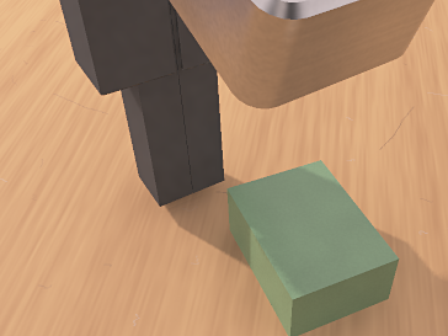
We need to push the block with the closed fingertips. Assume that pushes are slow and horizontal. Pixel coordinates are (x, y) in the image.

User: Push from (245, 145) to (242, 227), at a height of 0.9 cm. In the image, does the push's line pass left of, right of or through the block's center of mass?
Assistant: Left of it

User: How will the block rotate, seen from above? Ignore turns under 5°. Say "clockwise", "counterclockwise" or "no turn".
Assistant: counterclockwise
